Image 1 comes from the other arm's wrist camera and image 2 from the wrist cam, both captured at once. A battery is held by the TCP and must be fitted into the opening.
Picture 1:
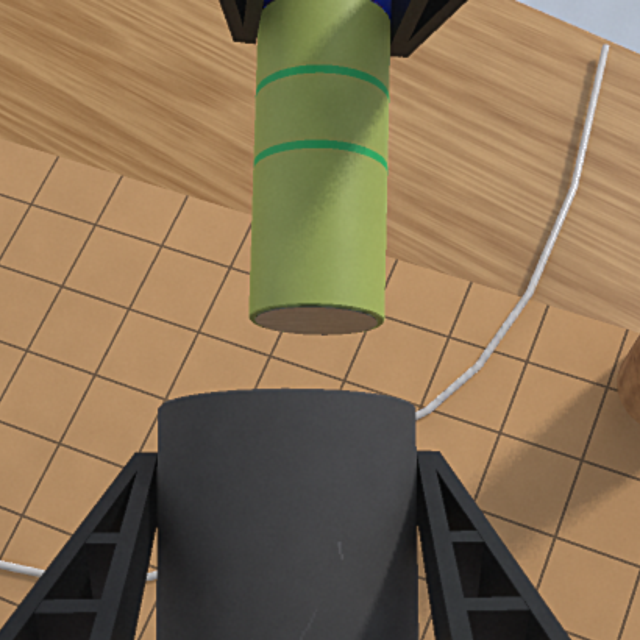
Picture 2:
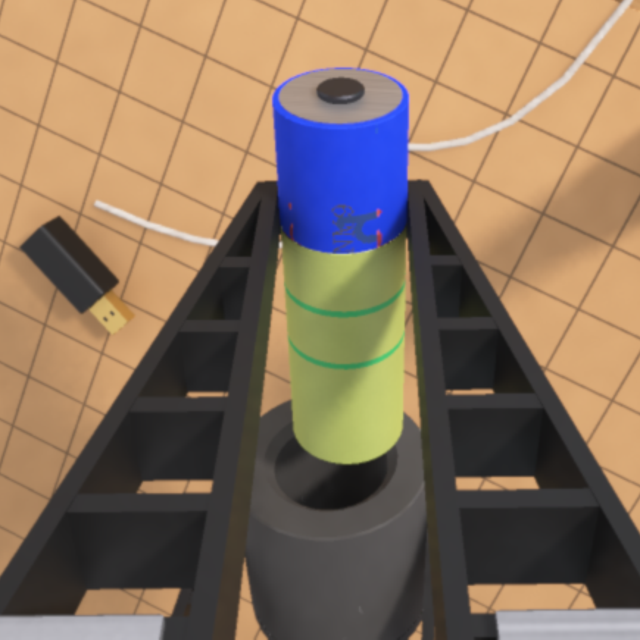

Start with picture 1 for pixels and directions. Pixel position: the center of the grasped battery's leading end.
(316, 322)
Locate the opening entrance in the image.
(287, 409)
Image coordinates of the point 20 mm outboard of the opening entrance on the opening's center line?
(286, 283)
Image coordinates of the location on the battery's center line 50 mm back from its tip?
(324, 10)
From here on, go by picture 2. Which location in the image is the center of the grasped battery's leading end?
(348, 423)
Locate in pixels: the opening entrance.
(330, 457)
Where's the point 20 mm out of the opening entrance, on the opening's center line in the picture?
(324, 384)
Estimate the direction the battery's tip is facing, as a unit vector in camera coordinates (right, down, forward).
[0.00, 0.84, 0.54]
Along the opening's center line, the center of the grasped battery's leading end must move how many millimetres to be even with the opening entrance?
13 mm
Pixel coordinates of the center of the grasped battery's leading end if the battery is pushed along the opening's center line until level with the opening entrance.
(351, 471)
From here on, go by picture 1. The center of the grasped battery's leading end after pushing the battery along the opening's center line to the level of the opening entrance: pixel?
(316, 406)
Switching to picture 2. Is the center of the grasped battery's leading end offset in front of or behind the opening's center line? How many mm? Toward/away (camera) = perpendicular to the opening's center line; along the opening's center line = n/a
in front, 4 mm
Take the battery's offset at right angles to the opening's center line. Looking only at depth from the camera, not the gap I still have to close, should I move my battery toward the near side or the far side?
Toward the far side.
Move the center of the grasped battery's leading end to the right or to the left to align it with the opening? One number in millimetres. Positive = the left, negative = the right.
4
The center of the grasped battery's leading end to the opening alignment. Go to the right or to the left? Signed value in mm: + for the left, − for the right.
4
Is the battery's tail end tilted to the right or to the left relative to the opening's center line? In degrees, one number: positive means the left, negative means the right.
-1.7
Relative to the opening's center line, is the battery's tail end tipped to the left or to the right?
right
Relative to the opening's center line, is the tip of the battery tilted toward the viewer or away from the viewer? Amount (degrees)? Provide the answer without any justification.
away, 0.7°
